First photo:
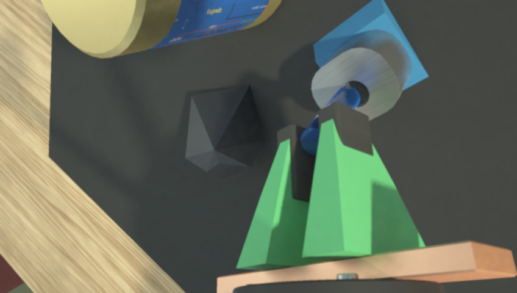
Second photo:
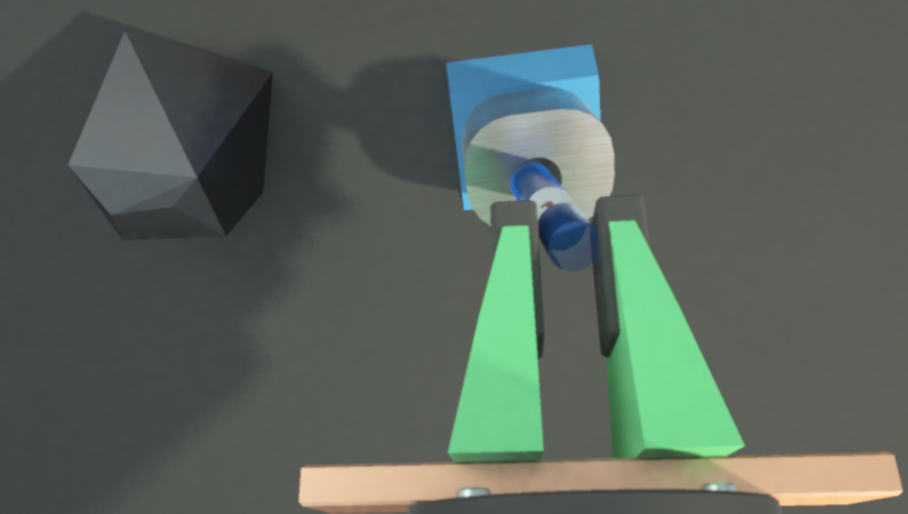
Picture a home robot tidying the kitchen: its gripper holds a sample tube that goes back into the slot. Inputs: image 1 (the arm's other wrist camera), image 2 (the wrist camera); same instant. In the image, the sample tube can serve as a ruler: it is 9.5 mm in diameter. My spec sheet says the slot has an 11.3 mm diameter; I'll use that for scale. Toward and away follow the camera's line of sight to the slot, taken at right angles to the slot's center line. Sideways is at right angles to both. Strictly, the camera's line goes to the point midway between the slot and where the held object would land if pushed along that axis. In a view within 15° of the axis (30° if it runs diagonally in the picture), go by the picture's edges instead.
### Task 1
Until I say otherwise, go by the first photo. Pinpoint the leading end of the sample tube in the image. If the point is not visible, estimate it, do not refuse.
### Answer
(348, 96)
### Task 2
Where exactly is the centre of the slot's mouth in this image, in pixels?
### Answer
(354, 94)
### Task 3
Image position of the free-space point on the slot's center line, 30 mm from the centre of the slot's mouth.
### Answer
(328, 131)
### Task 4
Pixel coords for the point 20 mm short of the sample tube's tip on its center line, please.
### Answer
(333, 116)
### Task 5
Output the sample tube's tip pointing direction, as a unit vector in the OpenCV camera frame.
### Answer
[0.43, -0.44, 0.79]
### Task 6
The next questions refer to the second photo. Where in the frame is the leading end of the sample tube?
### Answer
(529, 181)
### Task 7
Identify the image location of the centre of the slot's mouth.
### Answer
(537, 180)
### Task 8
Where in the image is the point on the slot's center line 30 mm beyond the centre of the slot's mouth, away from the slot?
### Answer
(556, 232)
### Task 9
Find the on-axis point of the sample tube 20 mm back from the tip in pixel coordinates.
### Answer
(549, 209)
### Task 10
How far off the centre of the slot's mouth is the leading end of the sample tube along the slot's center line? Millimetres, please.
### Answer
1.7 mm
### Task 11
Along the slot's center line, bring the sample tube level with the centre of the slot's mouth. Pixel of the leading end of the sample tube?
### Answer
(529, 179)
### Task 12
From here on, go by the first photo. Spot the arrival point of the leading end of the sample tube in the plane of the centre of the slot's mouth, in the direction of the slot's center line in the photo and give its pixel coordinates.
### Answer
(349, 95)
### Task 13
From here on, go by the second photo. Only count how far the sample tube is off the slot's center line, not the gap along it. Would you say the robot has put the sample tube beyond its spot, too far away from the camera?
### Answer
No
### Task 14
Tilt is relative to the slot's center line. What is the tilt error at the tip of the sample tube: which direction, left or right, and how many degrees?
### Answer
Left, 5°
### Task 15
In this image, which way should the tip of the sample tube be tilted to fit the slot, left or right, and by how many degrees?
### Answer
Right, 5 degrees
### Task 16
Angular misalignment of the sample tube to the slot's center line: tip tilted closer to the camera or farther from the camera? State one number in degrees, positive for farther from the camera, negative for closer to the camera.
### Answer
1
